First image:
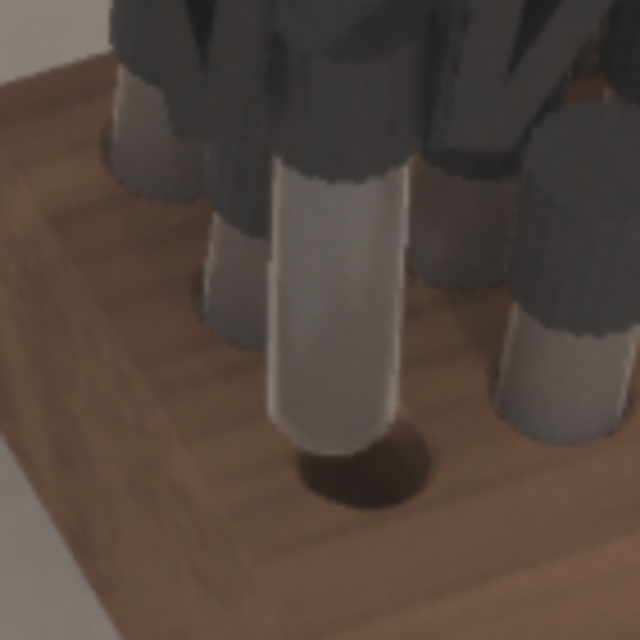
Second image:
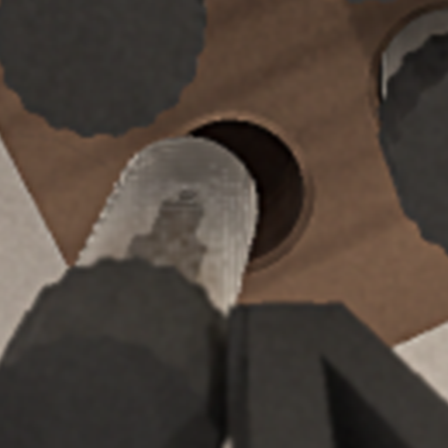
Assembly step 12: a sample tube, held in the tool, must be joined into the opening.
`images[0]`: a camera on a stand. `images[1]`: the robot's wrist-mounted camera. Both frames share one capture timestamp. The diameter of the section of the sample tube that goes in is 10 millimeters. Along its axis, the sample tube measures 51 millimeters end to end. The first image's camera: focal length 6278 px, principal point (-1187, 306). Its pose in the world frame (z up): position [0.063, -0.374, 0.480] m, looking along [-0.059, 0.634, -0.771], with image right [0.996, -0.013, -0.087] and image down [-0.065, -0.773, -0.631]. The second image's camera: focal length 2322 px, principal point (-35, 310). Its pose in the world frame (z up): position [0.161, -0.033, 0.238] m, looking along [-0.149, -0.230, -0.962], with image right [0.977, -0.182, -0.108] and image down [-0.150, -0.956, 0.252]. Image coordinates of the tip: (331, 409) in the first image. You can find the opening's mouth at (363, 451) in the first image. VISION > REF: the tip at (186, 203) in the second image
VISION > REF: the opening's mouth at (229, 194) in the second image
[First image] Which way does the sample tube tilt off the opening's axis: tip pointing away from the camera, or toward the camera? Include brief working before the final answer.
If it were straight, the sample tube would be seen about 39° from end-on
It's seen about 37° from end-on
Its tail end leans 39 - 37 = 2° toward the camera, so its tip points away from the camera
Final answer: Away

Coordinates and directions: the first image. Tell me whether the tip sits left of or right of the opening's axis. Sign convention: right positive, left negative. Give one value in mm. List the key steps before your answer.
Tip at (331, 409), opening at (363, 451)
Gap along the axis ≈ 4.8 mm
Pushed straight in, it lands at (325, 446)
Its miss has a component of 38.8 px left
Scale that way ≈ 12.86 px/mm
Offset = 38.8 / 12.86 = 3.0 mm
Final answer: -3.0

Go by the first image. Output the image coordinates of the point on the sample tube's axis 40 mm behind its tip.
(344, 92)

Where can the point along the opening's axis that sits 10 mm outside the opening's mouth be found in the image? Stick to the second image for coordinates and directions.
(230, 224)

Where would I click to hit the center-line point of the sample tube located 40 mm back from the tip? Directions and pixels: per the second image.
(119, 383)

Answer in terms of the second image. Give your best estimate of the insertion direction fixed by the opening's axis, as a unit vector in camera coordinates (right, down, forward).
[0.11, -0.25, 0.96]

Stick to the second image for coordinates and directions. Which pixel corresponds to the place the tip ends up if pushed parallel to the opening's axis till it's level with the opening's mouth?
(187, 189)

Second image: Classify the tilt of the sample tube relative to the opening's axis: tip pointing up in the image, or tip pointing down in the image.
Up

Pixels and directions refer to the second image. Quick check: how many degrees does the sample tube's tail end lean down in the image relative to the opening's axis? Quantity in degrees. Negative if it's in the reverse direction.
2
